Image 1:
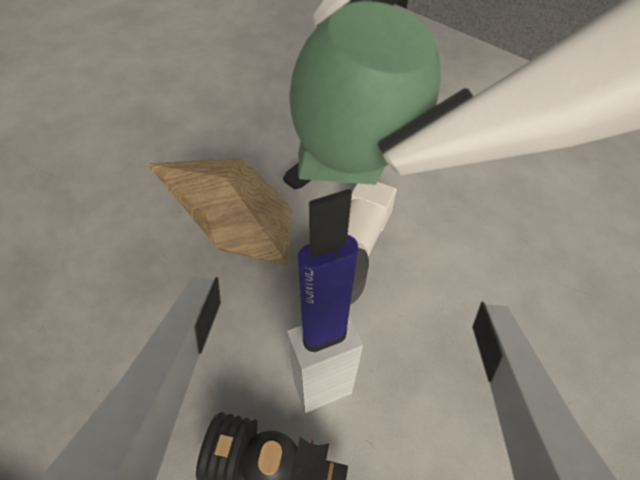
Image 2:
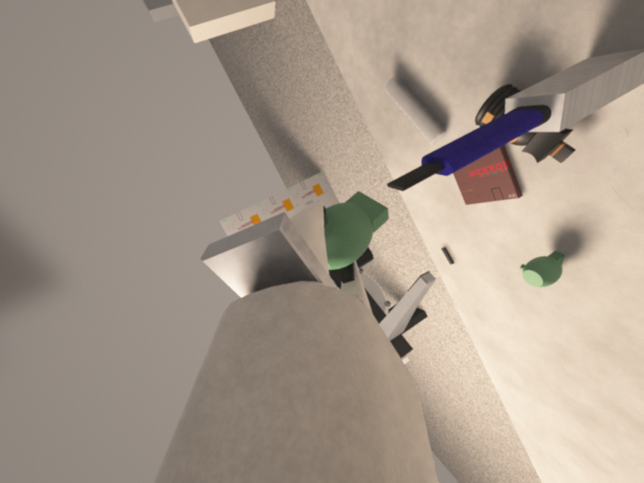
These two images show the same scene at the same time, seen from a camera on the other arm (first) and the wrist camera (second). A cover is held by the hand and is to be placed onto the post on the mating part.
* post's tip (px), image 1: (330, 197)
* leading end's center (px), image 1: (337, 168)
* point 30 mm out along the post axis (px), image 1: (334, 106)
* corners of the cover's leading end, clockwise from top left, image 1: (298, 150), (373, 157), (376, 185), (298, 179)
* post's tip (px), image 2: (395, 187)
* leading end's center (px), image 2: (373, 204)
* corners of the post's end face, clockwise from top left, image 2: (386, 183), (403, 187), (403, 191), (387, 186)
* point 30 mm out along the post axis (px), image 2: (343, 214)
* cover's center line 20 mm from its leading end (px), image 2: (343, 230)
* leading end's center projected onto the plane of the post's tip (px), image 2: (396, 192)
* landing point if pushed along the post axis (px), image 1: (335, 204)

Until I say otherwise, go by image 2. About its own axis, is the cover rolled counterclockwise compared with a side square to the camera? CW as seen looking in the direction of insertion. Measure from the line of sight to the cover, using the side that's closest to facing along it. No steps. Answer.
yes

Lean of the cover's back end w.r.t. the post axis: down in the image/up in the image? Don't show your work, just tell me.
down

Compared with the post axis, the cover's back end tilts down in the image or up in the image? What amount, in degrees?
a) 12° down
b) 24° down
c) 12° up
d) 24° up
a

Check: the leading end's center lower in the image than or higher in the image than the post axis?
lower

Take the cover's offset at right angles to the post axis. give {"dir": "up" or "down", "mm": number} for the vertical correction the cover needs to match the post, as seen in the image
{"dir": "up", "mm": 2.5}

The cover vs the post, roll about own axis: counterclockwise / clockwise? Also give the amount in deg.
20° clockwise

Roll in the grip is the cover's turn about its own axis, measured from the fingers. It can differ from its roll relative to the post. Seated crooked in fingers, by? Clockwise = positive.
+20°

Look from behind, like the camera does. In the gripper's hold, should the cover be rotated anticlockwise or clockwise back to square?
It should be rotated anticlockwise by 20 degrees.

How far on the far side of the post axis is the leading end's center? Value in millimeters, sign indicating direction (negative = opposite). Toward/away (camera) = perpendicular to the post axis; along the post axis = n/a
1.3

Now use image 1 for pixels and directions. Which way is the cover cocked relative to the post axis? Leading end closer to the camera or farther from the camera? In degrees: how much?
7° farther

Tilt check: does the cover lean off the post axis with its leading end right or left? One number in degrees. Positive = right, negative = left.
-10

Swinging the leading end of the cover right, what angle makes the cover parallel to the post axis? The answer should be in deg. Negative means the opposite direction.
10
